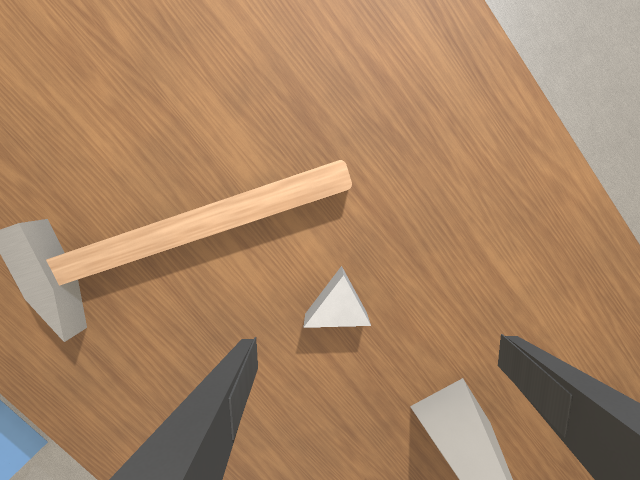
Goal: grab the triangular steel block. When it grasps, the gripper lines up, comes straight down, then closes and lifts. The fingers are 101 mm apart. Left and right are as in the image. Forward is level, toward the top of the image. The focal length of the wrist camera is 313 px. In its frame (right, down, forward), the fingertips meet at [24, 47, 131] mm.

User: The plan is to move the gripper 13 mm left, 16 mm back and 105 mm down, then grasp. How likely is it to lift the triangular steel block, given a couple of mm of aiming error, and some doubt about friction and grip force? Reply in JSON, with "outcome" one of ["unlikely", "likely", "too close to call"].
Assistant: {"outcome": "too close to call"}

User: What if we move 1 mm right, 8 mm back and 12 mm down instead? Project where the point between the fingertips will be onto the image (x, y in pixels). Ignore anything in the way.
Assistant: [374, 354]

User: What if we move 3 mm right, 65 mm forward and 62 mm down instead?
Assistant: [368, 188]

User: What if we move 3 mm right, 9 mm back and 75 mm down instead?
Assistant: [362, 302]

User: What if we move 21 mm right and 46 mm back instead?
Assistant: [420, 444]
